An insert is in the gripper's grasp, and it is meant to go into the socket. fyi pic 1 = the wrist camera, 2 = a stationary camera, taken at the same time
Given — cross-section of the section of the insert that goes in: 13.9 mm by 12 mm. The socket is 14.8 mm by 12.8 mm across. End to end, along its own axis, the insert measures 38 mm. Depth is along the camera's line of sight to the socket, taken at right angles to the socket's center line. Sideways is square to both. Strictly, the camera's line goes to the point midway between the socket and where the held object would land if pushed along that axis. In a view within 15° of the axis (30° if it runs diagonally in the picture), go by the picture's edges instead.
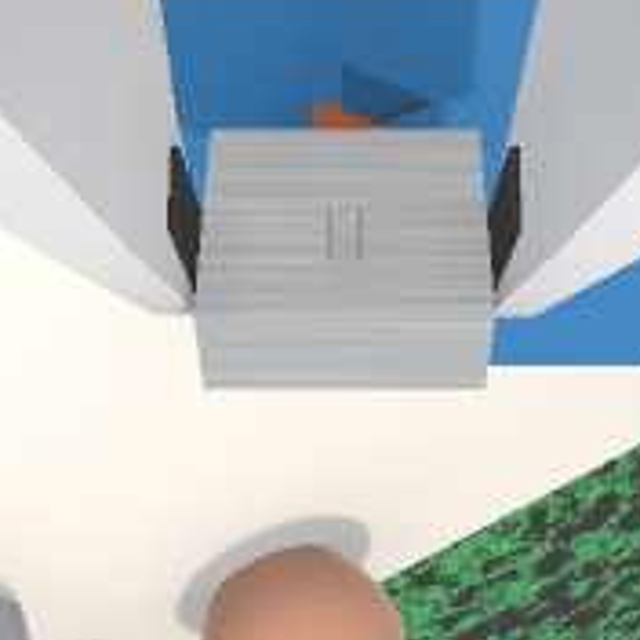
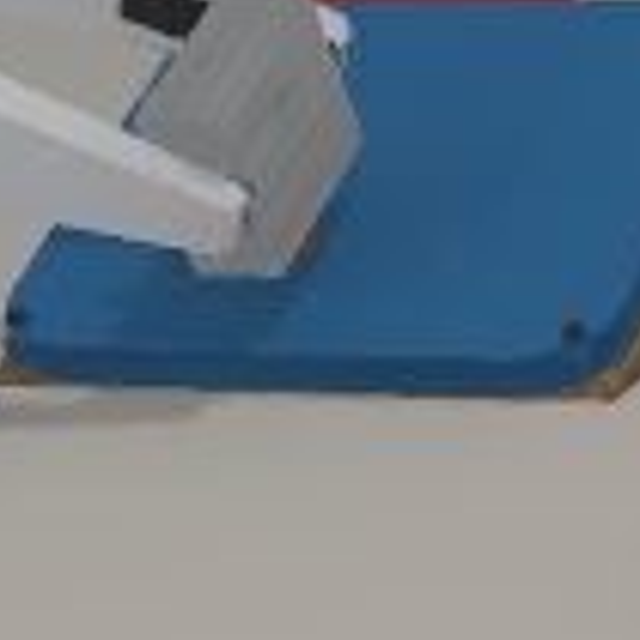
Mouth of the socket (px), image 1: (373,102)
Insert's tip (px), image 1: (344,134)
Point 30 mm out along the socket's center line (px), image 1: (376,267)
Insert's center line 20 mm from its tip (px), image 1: (344,242)
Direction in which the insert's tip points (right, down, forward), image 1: [0.00, -0.78, 0.63]
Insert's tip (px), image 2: (294,237)
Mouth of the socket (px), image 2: (294,238)
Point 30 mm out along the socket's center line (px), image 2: (238,94)
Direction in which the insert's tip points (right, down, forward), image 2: [0.18, 0.75, 0.64]
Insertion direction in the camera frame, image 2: [0.18, 0.75, 0.63]
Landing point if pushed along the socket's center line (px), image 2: (300,254)
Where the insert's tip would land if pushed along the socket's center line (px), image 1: (345,117)

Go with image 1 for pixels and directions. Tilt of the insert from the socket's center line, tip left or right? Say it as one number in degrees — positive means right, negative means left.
0

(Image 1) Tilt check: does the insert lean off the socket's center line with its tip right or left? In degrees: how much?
0 degrees

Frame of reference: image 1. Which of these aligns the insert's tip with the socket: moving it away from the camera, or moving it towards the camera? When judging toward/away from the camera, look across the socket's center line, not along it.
Towards

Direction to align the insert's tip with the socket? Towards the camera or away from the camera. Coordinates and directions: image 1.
Towards

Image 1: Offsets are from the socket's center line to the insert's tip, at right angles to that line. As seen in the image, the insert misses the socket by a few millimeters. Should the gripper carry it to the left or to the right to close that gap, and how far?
To the right, 4 mm

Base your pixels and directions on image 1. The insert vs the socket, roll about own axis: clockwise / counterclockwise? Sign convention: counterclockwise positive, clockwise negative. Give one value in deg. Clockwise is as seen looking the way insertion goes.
0

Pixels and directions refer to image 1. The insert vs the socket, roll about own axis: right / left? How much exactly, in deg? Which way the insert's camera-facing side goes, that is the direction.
0 degrees

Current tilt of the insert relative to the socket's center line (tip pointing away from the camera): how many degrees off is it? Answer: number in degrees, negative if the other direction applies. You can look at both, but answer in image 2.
0
